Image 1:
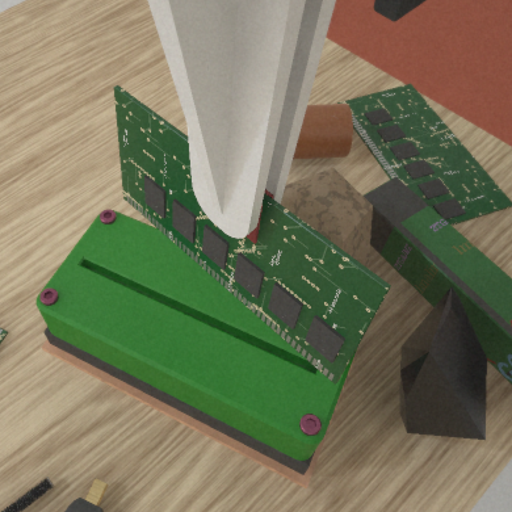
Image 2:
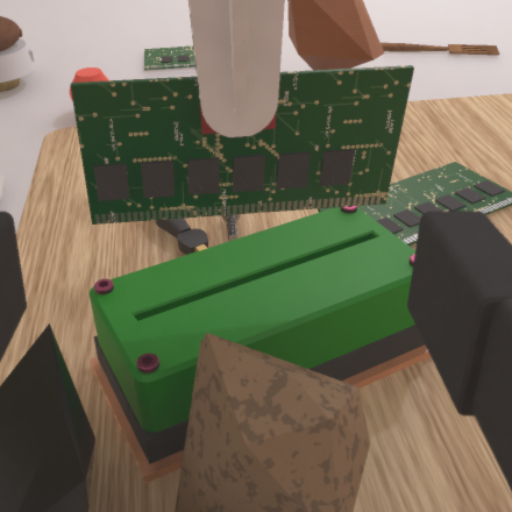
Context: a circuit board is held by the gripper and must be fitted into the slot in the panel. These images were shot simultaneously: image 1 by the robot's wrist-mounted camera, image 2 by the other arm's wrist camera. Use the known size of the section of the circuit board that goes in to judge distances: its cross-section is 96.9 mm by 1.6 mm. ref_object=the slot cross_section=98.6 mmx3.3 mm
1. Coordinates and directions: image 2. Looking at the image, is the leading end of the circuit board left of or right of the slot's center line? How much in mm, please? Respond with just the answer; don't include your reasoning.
Left, 7.4 mm
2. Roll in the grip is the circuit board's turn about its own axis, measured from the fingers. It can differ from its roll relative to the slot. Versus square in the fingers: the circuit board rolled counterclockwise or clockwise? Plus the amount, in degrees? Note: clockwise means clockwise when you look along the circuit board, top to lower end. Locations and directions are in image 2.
Counterclockwise, 1.2°
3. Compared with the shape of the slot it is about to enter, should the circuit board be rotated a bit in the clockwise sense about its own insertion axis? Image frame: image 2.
No
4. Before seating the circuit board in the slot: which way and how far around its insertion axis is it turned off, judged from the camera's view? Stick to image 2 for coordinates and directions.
clockwise 19.9°
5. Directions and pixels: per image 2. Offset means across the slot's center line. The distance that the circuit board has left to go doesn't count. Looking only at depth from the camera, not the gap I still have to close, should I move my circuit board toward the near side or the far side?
Toward the far side.
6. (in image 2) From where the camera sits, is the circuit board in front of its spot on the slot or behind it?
in front
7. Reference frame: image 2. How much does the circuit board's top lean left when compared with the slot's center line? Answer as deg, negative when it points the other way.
-2.6
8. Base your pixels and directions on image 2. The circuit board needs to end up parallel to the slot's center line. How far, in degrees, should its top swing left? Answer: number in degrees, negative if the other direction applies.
2.6
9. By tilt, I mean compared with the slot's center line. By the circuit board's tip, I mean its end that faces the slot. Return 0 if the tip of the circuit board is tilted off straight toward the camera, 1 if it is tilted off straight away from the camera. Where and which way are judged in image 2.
1
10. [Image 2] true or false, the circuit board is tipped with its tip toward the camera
false
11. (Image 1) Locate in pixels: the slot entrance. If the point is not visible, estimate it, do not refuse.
(191, 311)
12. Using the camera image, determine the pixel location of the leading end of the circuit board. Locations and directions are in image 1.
(218, 279)
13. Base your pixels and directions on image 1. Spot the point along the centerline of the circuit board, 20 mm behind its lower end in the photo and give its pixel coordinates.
(222, 240)
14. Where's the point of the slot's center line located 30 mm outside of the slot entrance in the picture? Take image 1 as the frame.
(190, 270)
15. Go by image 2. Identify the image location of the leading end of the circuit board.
(241, 212)
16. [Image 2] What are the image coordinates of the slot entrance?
(264, 272)
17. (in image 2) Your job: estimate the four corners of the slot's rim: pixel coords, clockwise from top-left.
(136, 313), (370, 232), (375, 236), (139, 318)
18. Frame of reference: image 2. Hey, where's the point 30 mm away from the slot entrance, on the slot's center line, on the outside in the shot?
(264, 200)
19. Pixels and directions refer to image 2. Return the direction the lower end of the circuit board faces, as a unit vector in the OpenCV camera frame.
[0.00, 0.77, 0.64]
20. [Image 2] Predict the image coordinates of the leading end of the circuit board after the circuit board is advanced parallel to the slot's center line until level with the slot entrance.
(243, 282)
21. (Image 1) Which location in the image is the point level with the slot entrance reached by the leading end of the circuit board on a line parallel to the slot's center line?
(216, 318)
